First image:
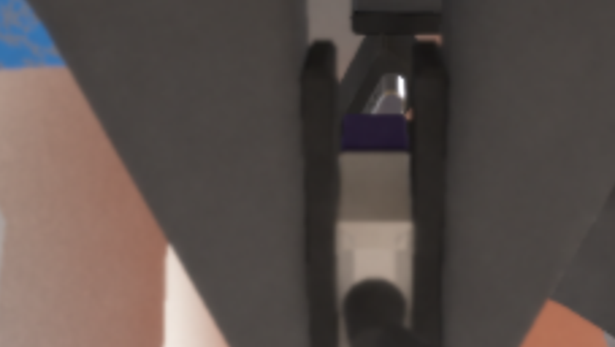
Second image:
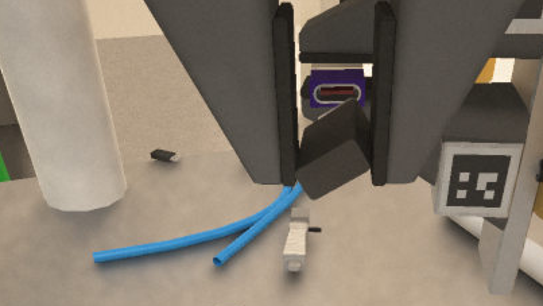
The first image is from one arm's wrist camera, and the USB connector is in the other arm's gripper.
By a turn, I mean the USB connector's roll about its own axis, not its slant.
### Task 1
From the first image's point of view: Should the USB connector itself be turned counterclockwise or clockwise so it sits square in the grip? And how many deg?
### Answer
31° counterclockwise
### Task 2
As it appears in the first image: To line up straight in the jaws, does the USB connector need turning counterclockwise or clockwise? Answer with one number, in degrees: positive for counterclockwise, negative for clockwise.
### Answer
31
